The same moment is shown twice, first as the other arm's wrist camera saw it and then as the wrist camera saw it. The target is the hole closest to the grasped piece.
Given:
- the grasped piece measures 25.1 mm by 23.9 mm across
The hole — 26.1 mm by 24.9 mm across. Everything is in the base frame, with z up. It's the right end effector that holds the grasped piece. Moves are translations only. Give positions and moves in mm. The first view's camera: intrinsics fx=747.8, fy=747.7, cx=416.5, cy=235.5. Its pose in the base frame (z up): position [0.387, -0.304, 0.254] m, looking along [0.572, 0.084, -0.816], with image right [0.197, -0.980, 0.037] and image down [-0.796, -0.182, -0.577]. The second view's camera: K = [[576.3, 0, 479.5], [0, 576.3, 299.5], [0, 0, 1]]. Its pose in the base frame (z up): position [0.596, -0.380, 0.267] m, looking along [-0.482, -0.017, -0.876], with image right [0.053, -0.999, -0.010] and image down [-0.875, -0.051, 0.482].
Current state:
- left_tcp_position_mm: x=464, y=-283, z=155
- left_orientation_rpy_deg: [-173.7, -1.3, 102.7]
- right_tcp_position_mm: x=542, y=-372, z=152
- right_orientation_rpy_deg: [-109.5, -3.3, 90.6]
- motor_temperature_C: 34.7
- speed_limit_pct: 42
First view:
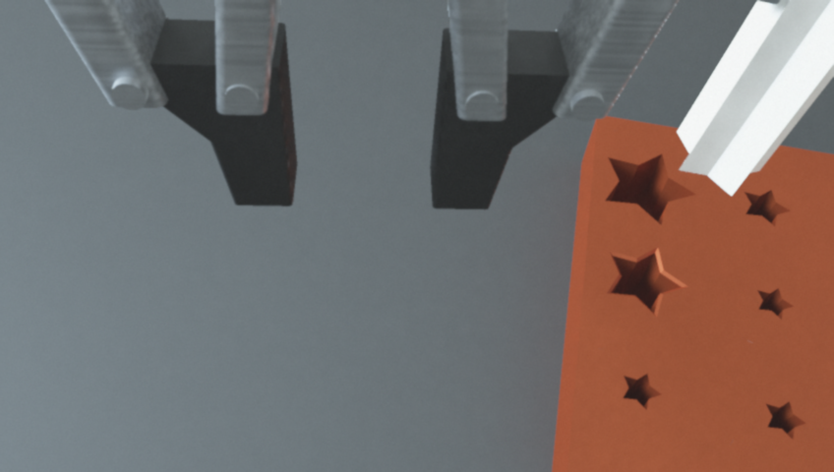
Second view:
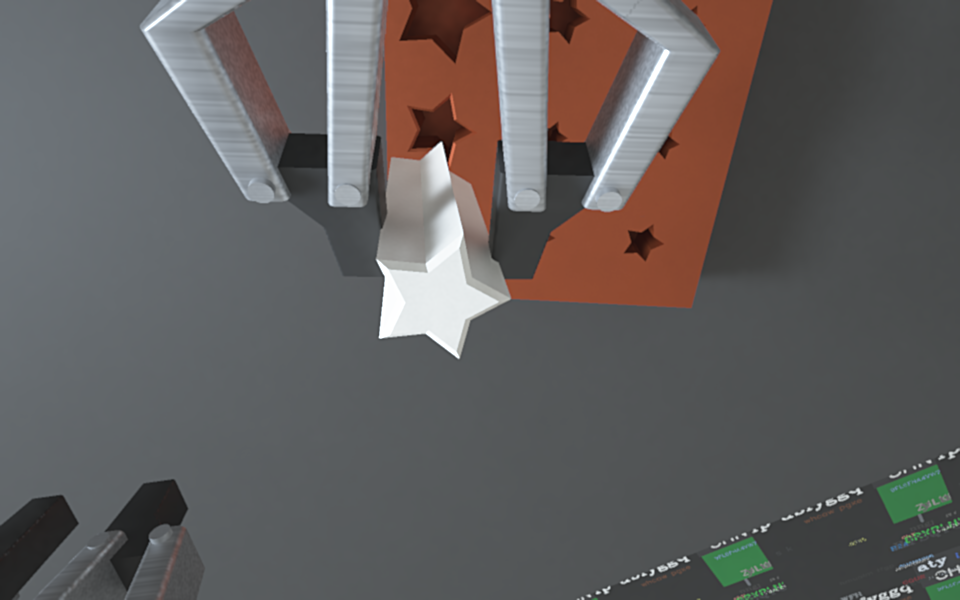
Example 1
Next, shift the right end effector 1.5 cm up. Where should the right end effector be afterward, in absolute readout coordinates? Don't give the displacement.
x=542, y=-372, z=167
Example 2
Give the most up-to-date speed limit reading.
42%
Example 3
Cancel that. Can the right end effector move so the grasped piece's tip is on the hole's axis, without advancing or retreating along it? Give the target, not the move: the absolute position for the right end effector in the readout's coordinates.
x=543, y=-371, z=152
